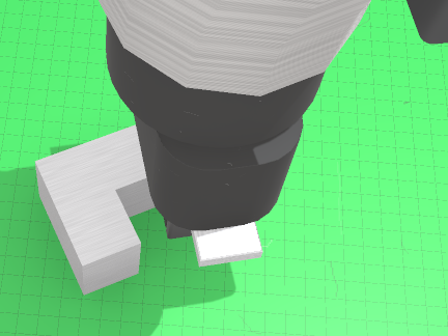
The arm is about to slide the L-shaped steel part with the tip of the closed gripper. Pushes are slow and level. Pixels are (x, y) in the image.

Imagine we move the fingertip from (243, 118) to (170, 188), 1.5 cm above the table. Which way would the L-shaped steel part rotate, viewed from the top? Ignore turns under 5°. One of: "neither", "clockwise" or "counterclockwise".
clockwise
